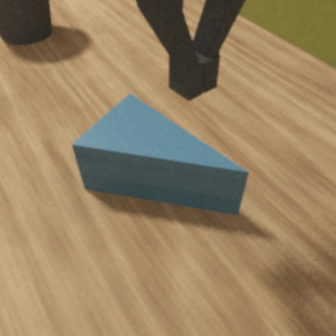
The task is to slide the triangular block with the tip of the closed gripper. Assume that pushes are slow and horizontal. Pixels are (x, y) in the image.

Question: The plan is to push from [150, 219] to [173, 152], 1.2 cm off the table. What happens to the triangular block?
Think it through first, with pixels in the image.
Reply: In the image, it goes mostly up.
The center of mass is at [148, 157]. Projected to the push's height, it's at [149, 165].
The push's line passes right of the center of mass.
Pushing up, right of the center of mass, turns it counterclockwise.
Answer: It slides, and turns counterclockwise by about 55° (seen from above).
